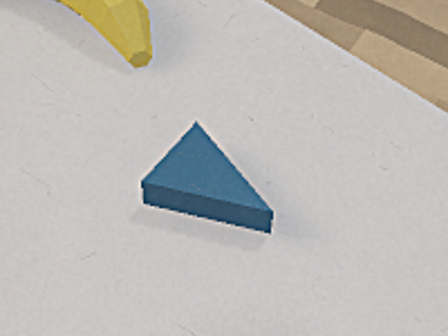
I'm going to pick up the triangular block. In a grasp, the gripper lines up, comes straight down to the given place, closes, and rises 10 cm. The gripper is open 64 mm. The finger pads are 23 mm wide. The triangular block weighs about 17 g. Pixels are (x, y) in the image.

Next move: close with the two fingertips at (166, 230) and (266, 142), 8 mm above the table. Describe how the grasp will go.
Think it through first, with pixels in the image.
Way in: clear.
The fingers overlap it by 9 mm from their tips.
Width at the pads: 31 mm
Once gripped, the pads press on it about 20° from head-on.
Weight: about 17 g
Center of mass: (202, 182), 5 mm horizontally from the middle of where it's gripped
The pads can hold that.
Answer: It's held firmly, and lifts cleanly.
